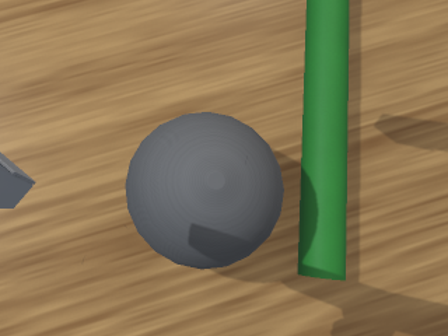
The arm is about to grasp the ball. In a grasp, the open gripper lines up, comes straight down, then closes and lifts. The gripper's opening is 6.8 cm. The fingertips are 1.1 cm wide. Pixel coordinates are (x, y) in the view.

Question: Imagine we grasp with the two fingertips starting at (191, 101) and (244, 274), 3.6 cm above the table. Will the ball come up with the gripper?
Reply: Yes
